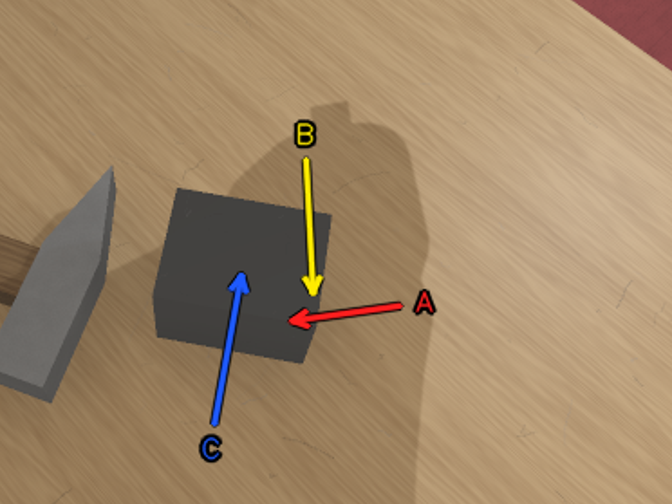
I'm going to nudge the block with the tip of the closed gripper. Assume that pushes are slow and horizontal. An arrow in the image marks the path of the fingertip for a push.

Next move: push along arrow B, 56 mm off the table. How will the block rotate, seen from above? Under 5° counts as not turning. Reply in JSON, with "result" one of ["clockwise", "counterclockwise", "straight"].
{"result": "clockwise"}
